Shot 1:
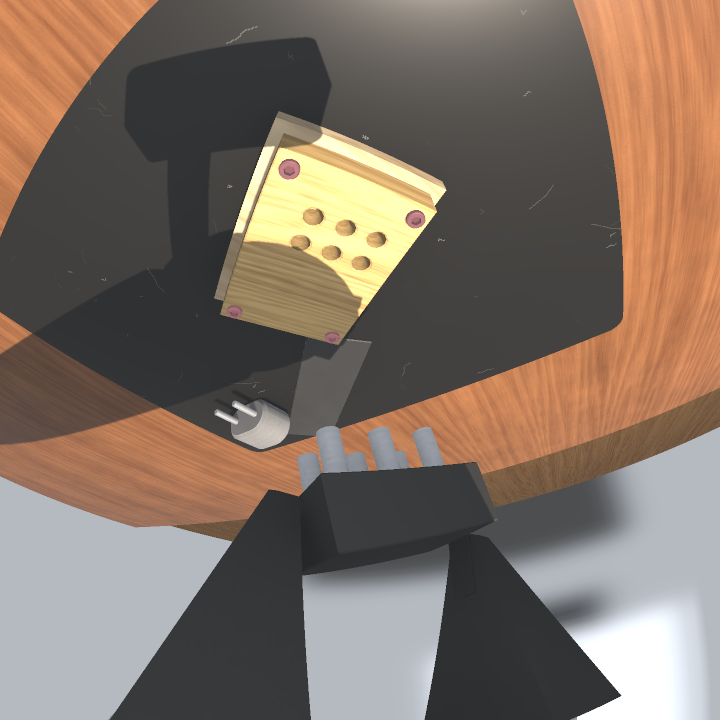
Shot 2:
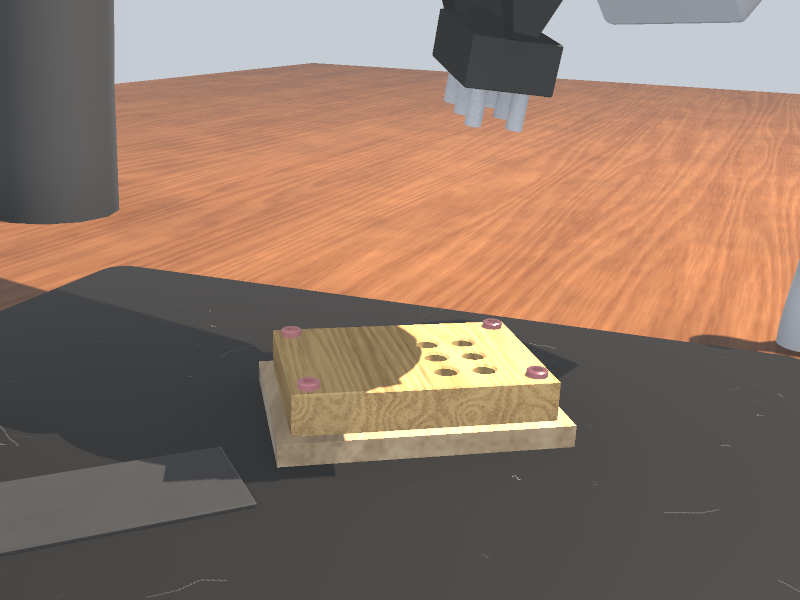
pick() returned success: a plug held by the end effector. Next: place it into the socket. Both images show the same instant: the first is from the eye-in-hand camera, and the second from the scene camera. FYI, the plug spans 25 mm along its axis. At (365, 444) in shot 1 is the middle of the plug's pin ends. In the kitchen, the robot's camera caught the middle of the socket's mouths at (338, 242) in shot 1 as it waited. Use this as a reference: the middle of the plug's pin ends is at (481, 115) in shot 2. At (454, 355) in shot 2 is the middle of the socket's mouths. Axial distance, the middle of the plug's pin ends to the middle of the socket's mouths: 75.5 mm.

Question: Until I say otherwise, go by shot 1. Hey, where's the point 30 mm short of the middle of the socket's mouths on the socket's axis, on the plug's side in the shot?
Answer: (339, 302)
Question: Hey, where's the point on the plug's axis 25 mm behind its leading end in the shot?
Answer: (395, 551)
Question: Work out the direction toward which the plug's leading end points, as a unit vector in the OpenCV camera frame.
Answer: [-0.24, -0.78, 0.58]
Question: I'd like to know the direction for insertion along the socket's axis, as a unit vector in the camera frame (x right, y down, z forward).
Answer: [-0.06, -0.81, 0.58]
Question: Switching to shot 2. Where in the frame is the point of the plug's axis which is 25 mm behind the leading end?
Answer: (498, 27)
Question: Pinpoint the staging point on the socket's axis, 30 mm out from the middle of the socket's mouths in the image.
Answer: (459, 263)
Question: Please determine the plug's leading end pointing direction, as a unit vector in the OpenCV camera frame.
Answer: [-0.16, 0.89, 0.42]
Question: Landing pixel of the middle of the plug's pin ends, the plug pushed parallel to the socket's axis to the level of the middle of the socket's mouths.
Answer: (466, 359)
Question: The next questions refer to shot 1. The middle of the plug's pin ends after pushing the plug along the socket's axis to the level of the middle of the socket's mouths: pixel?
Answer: (351, 239)
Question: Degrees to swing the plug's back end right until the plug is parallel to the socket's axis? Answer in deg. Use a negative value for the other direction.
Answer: -10.5
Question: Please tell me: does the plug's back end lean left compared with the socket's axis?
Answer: No
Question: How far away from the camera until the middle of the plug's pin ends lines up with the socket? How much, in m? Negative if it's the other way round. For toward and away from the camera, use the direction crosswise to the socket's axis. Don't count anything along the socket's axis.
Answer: 0.001
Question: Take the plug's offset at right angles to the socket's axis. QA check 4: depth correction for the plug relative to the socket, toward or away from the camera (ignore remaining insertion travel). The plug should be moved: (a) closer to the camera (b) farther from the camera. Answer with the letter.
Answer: b
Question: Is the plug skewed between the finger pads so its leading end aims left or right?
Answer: Left
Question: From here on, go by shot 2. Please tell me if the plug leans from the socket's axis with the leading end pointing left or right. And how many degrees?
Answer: Left, 7.8°
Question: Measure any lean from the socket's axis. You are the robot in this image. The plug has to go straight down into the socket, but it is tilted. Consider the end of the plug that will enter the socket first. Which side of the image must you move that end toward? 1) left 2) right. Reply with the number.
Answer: 2
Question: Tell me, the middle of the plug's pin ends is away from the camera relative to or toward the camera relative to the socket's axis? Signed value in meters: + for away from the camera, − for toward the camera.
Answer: -0.003
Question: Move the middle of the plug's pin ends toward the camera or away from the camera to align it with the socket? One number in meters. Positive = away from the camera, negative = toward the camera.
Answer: 0.003
